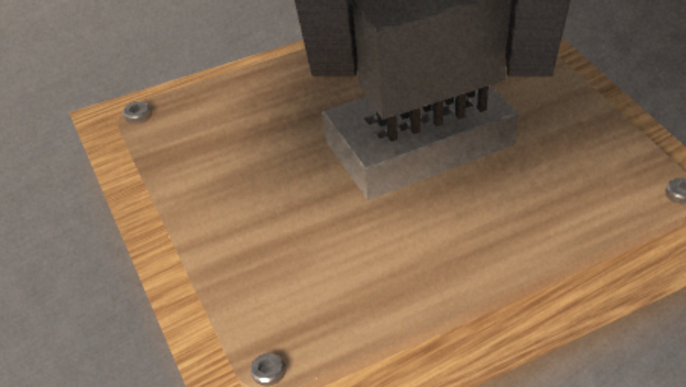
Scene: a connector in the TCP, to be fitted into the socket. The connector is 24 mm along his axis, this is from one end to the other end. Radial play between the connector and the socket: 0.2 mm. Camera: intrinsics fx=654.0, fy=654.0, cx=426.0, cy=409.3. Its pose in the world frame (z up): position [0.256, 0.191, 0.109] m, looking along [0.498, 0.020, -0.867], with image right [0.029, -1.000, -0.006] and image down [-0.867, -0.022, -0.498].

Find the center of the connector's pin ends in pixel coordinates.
[432, 116]
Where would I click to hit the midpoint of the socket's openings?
[419, 111]
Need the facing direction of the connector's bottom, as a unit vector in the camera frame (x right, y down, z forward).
[0.01, 0.49, 0.87]
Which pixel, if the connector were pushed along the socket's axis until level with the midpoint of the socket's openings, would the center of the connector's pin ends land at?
[432, 125]
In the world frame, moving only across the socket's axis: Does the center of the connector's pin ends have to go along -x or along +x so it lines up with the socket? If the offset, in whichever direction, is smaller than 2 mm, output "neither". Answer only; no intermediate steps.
+x
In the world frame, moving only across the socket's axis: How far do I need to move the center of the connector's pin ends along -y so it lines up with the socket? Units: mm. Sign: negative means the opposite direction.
-2.8
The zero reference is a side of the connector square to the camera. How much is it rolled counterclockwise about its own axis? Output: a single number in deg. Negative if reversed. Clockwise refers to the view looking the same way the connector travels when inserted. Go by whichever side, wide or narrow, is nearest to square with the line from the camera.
26.4
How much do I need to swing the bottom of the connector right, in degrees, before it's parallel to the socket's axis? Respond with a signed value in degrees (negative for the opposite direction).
-0.1
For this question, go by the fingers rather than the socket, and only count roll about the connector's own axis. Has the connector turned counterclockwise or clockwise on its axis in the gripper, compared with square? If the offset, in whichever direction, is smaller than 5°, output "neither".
counterclockwise
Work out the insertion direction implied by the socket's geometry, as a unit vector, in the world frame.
[0.00, 0.00, -1.00]
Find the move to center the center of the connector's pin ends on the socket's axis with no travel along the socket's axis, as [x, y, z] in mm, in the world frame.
[4.6, 2.8, 0.0]
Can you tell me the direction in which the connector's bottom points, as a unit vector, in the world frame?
[0.01, 0.00, -1.00]
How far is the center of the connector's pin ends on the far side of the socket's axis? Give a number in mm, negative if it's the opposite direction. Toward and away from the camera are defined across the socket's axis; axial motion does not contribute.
-4.7
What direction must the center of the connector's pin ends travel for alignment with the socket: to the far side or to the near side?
far side
